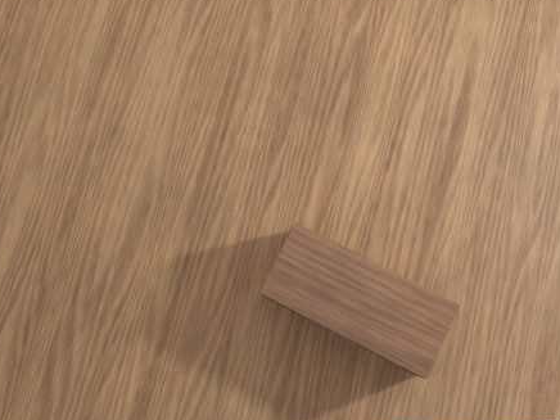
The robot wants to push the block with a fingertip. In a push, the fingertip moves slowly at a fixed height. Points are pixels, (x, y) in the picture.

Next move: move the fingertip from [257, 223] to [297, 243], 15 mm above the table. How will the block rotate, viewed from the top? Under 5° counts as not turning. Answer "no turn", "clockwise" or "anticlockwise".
no turn
